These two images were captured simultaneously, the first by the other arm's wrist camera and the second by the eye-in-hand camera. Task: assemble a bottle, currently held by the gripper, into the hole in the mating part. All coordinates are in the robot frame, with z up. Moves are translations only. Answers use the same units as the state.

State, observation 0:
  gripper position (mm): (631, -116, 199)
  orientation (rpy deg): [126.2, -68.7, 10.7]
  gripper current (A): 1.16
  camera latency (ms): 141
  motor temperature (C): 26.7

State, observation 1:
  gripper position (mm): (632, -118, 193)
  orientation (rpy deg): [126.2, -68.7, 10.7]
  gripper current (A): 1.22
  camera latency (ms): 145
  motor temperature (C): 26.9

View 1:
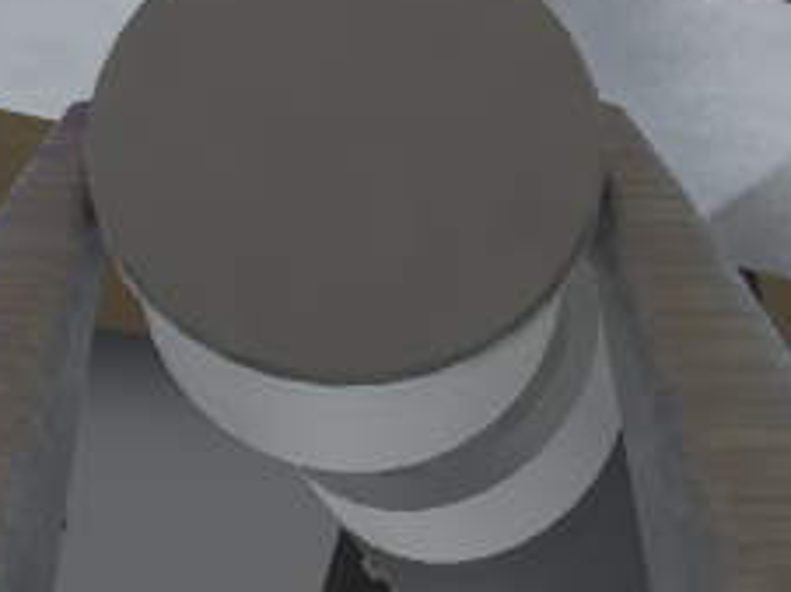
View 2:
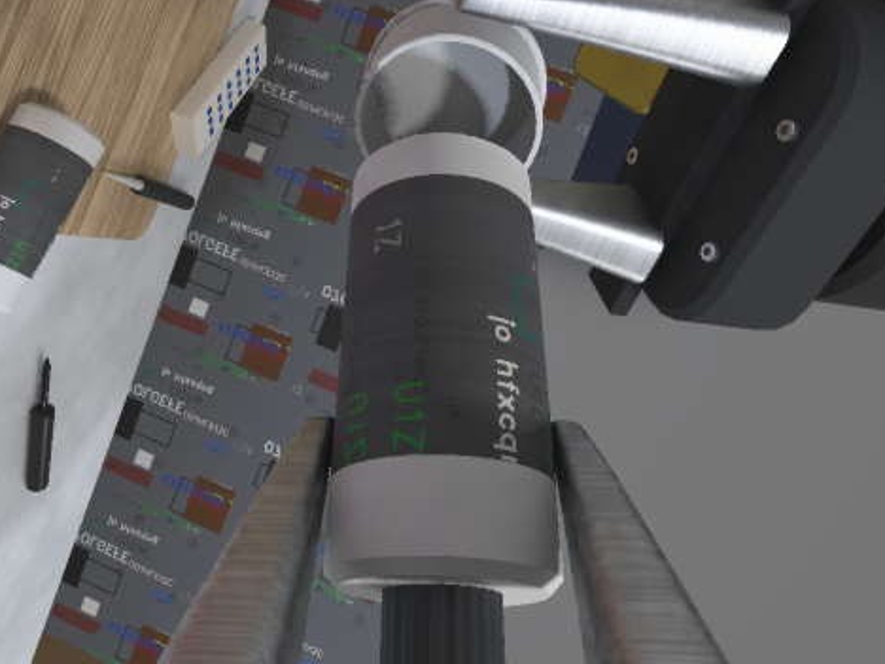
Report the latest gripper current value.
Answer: 1.22 A

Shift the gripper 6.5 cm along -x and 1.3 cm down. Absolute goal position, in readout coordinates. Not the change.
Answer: (567, -118, 180)
